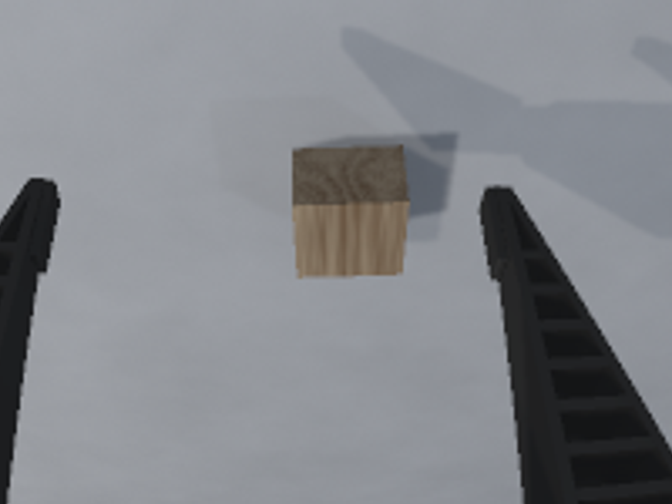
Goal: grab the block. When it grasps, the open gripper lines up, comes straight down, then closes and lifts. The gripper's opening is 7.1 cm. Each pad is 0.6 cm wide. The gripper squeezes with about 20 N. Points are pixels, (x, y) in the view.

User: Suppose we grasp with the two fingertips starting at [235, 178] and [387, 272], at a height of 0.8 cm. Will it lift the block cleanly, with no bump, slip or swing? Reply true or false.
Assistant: false
